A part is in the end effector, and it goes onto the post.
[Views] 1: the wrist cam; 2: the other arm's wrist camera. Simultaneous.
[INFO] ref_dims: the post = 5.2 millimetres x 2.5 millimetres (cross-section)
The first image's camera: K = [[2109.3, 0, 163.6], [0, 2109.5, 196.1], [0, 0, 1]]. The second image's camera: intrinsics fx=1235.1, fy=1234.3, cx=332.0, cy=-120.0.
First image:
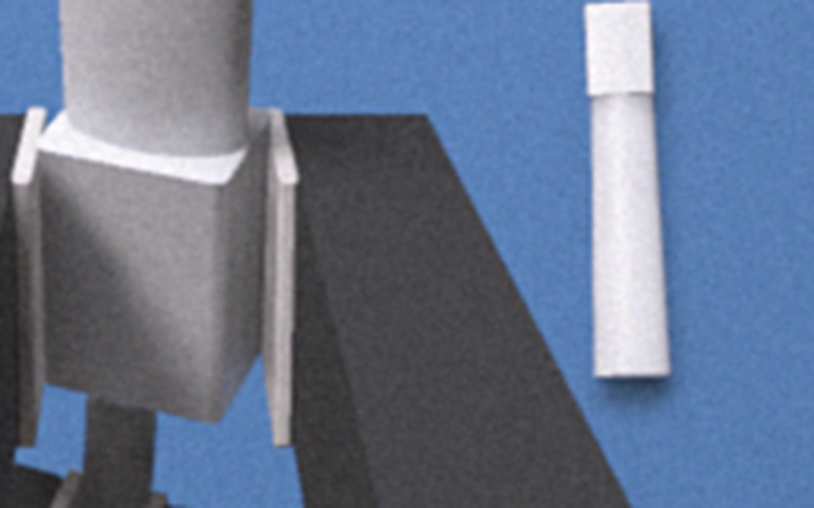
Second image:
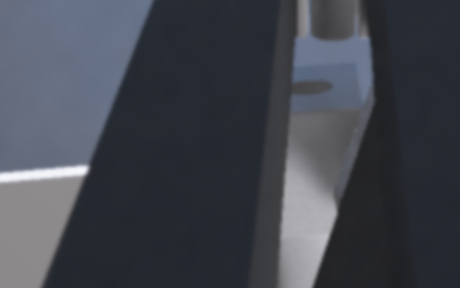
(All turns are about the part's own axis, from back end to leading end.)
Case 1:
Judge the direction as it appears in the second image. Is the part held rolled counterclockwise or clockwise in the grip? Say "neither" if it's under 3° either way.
Counterclockwise
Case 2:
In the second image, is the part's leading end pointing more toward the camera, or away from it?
Toward
